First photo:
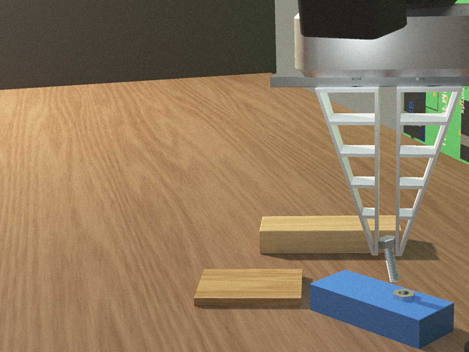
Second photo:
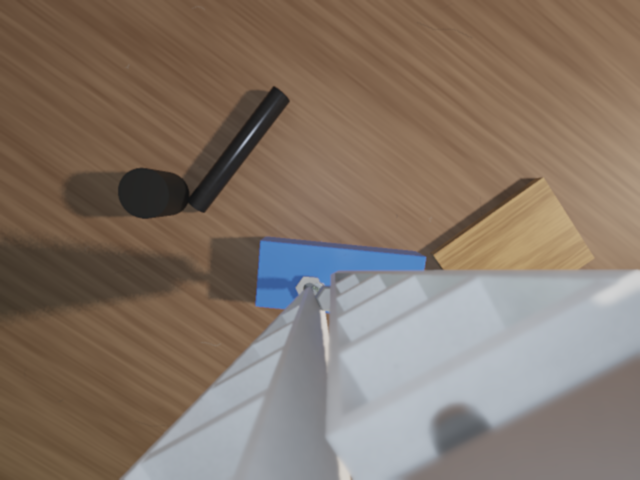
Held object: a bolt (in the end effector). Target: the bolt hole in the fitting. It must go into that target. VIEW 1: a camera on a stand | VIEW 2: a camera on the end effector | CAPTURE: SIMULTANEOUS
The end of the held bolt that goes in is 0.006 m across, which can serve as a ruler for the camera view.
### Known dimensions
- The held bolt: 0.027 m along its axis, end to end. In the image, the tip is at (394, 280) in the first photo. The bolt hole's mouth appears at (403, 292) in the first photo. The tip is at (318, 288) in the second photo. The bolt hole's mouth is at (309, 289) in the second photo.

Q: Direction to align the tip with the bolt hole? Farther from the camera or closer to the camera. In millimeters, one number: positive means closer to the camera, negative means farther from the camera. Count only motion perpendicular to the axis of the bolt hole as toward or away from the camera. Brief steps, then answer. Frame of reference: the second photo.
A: The second photo: tip at (318, 288), bolt hole at (309, 289)
The first photo: tip at (394, 280), bolt hole at (403, 292)
Let g be the gap along the axis, d the offset away from the second photo's camera, and s the offset to the right in the second photo
s ≈ 4.4 mm
In the second photo it looks -0.8 mm out along the axis: 0.28 g + 0.96 d - 0.05 s = -0.8
In the first photo it looks 7.2 mm out along the axis: 0.93 g + 0.31 d + 0.2 s = 7.2
Solving: g = 7.8 mm, d = -2.9 mm
Answer: -2.9
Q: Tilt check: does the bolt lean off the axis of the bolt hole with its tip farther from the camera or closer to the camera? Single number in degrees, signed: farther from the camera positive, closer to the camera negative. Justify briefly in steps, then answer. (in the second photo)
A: Tip at (318, 288)
20 mm back along its center line: (326, 296)
If it were straight, that would be at (318, 301)
The difference has a component of 5.7 px closer to the camera
At about 2.36 px/mm, that's 5.7 / 2.36 = 2.4 mm
Its back end leans asin(2.4 / 20) = 7° that way, so its tip points farther from the camera
Answer: +7
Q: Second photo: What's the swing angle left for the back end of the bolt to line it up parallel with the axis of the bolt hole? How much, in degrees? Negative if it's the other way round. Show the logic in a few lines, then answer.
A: Tip at (318, 288)
20 mm back along its center line: (326, 296)
If it were straight, that would be at (318, 301)
The difference has a component of 7.7 px right
At about 2.44 px/mm, that's 7.7 / 2.44 = 3.2 mm
Its back end leans asin(3.2 / 20) = 9° that way, so its tip points left
Answer: +9
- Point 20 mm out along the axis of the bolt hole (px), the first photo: (404, 261)
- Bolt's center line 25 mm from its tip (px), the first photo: (386, 241)
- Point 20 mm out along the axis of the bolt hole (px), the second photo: (308, 302)
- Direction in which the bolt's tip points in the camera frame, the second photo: [-0.17, -0.02, 0.99]
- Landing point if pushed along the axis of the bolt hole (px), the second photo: (318, 283)
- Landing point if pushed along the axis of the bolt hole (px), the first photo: (394, 292)
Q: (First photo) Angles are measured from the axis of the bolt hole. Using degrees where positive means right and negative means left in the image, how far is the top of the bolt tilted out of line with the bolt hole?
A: -11°
